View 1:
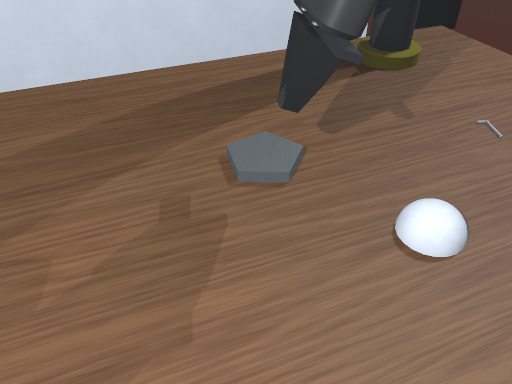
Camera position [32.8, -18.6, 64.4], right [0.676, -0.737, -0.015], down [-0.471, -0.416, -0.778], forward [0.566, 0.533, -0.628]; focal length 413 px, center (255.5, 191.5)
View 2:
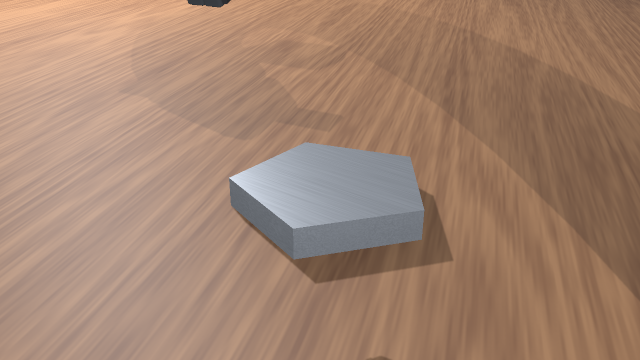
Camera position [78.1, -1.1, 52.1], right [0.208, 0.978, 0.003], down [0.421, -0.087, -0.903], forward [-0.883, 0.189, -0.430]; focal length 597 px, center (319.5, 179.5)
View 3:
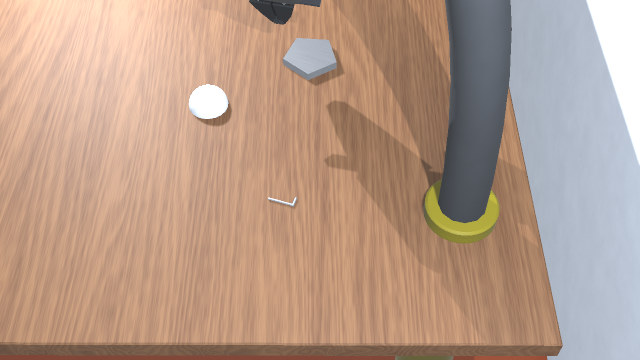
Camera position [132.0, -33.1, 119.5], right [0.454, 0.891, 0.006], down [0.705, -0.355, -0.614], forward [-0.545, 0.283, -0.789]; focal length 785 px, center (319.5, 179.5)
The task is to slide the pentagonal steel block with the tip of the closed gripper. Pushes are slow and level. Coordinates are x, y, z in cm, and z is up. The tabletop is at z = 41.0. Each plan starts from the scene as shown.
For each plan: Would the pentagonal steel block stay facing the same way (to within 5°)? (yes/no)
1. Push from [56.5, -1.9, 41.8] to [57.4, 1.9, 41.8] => yes
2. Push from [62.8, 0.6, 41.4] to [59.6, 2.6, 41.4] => yes
